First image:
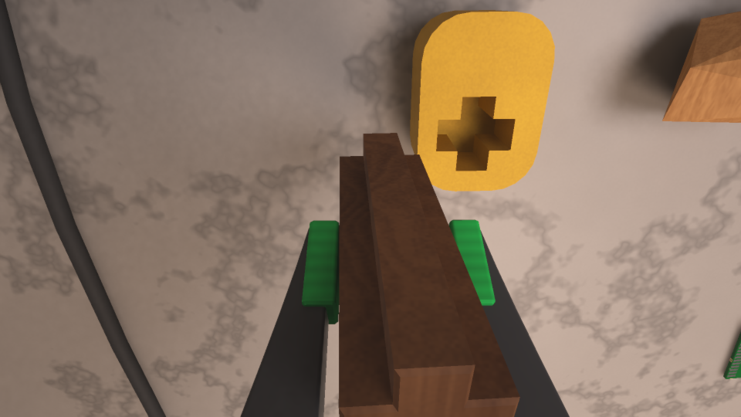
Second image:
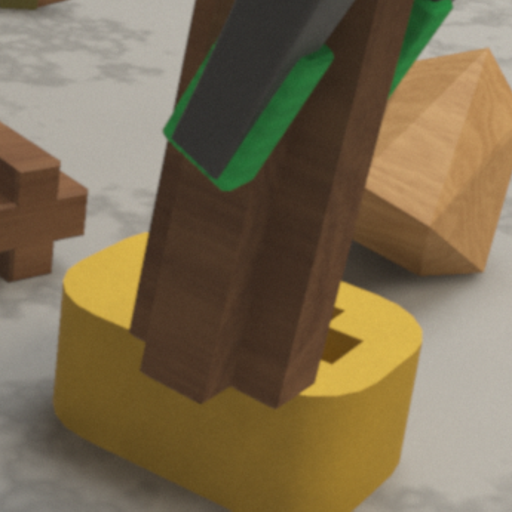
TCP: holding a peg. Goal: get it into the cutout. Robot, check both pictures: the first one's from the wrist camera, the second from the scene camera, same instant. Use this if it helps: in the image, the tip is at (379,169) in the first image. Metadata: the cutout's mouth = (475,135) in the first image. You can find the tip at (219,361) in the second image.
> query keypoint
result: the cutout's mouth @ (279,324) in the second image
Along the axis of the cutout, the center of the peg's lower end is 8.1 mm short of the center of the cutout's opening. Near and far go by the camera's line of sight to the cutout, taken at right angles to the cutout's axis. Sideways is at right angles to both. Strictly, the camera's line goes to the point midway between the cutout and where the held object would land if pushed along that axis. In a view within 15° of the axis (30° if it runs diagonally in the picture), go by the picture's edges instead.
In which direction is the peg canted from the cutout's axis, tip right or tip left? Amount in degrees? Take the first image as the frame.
0°
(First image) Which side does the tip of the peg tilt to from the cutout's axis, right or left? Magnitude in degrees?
0°
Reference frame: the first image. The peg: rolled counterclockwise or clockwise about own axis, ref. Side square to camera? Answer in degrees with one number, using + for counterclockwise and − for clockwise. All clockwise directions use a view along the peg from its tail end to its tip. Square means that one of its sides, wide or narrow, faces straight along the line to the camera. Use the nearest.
-10
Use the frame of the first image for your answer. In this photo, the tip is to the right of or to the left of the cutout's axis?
Left
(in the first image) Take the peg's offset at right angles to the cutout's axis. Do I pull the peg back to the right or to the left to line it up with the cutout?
right
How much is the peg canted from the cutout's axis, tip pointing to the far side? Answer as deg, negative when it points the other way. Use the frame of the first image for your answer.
-5
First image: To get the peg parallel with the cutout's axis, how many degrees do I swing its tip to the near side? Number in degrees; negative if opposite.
-5
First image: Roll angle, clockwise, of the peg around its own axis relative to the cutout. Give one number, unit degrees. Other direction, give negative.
0
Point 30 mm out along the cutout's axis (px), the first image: (509,175)
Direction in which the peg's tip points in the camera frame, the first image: [-0.06, -0.51, 0.86]
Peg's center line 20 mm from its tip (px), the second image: (254,211)
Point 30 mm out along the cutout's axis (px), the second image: (309,122)
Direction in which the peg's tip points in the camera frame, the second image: [-0.18, 0.91, 0.37]
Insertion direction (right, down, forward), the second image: [-0.10, 0.93, 0.37]
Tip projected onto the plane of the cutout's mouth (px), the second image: (212,420)
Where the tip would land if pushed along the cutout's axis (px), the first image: (378,159)
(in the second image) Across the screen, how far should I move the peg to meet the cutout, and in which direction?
6.9 mm to the right
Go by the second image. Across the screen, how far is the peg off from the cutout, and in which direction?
6.9 mm to the left
